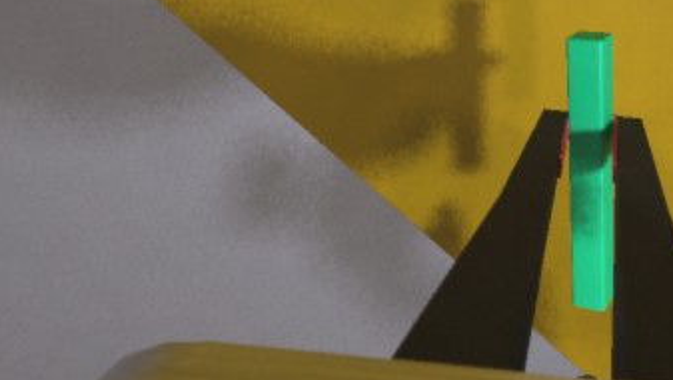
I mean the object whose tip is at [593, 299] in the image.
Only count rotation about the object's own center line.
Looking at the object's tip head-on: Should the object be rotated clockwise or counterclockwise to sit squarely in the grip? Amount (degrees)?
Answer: clockwise, 17 degrees

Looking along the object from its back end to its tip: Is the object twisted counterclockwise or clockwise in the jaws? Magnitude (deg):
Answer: clockwise, 17 degrees

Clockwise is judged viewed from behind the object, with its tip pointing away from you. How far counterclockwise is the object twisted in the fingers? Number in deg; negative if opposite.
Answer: -17
